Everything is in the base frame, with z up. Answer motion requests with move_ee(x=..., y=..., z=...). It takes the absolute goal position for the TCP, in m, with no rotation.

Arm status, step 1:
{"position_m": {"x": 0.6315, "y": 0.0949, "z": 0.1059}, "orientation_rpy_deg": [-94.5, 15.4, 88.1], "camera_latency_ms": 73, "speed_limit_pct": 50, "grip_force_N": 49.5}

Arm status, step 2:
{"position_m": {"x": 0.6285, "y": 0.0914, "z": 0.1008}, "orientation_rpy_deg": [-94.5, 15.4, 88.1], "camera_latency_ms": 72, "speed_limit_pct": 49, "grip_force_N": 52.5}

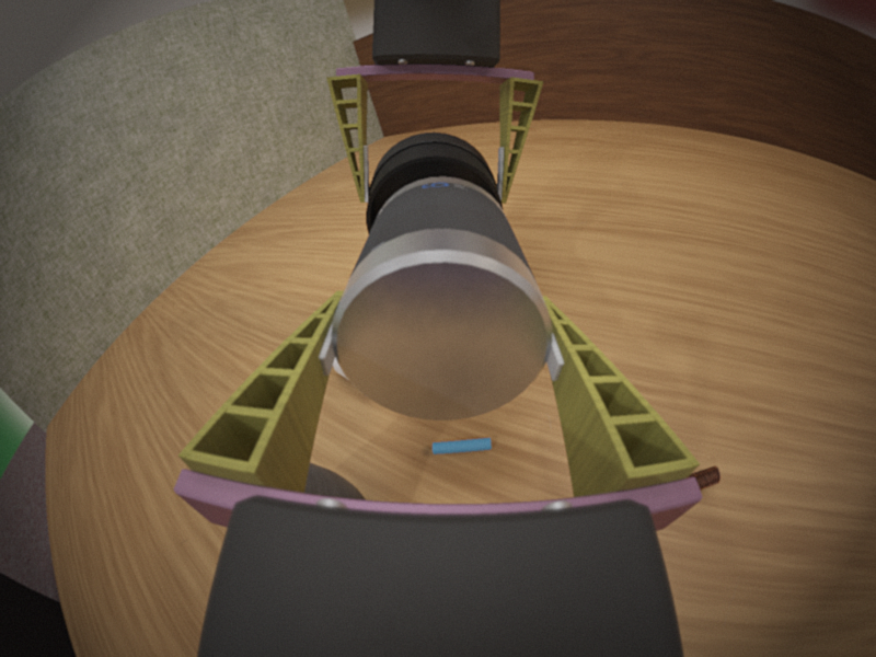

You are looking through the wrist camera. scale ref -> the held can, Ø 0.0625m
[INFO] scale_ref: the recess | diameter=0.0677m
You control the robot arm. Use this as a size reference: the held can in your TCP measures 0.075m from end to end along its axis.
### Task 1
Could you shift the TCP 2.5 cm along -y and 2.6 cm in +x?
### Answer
move_ee(x=0.6545, y=0.0664, z=0.1008)
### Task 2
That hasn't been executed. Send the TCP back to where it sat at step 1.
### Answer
move_ee(x=0.6315, y=0.0949, z=0.1059)
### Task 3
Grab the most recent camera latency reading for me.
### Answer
72 ms
